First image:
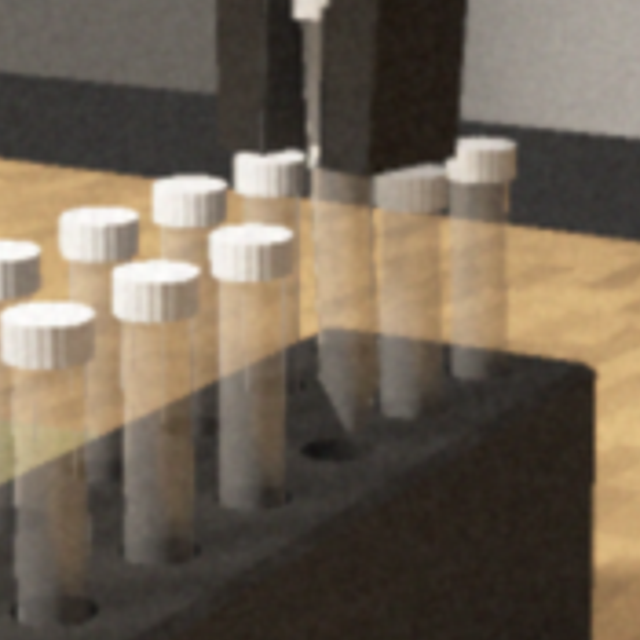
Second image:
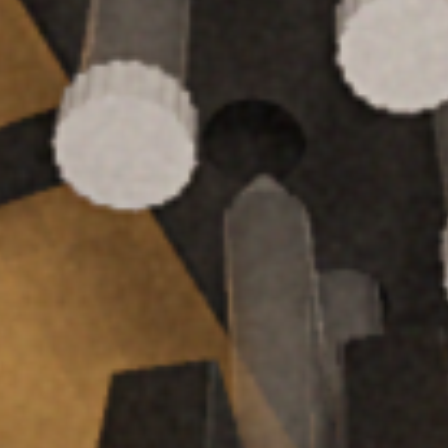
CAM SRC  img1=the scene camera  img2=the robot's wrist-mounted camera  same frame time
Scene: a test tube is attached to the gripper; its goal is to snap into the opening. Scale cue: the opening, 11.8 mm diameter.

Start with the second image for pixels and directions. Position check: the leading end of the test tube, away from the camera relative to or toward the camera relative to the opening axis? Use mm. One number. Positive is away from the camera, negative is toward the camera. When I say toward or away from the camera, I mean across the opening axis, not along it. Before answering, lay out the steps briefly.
The second image: leading end at (262, 183), opening at (254, 142)
The first image: leading end at (353, 430), opening at (336, 450)
Let g be the gap along the axis, d the offset away from the second image's camera, and s the offset to the right in the second image
s ≈ 1.0 mm
In the second image it looks 4.7 mm out along the axis: 0.54 g + 0.84 d = 4.7
In the first image it looks 3.1 mm out along the axis: 0.95 g + 0.19 d + 0.24 s = 3.1
Solving: g = 2.2 mm, d = 4.2 mm
Final answer: 4.2
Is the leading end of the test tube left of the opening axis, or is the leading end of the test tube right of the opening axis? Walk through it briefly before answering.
Leading end at (262, 183), opening at (254, 142)
Gap along the axis ≈ 2.3 mm
Pushed straight in, it lands at (262, 172)
Its miss has a component of 8.5 px right
Scale that way ≈ 8.71 px/mm
Offset = 8.5 / 8.71 = 1.0 mm
Final answer: Right
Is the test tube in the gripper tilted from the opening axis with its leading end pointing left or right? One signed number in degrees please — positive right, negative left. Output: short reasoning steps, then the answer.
Leading end at (262, 183)
30 mm back along its center line: (277, 340)
If it were straight, that would be at (264, 346)
The difference has a component of 13.0 px right
At about 9.87 px/mm, that's 13.0 / 9.87 = 1.3 mm
Its back end leans asin(1.3 / 30) = 2° that way, so its leading end points left
Final answer: -2
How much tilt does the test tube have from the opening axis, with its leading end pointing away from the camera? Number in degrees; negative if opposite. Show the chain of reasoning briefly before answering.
If it were straight, the test tube would be seen about 34° from end-on
It's seen about 32° from end-on
Its back end leans 34 - 32 = 2° toward the camera, so its leading end points away from the camera
Final answer: 2
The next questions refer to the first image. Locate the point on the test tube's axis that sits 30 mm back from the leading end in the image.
(344, 245)
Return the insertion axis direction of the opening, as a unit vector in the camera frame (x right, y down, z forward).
[0.02, 0.98, 0.18]
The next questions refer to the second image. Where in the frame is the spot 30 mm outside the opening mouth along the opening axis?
(254, 301)
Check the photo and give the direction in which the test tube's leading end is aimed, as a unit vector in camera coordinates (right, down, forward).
[-0.23, -0.62, 0.75]
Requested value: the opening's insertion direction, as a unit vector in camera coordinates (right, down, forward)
[-0.18, -0.64, 0.75]
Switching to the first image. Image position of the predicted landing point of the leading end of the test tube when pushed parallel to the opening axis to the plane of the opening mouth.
(353, 444)
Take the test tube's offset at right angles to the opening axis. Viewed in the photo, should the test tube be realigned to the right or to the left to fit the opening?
Left
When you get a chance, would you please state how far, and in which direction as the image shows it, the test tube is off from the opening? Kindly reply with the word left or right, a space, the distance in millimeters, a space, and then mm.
right 2.7 mm
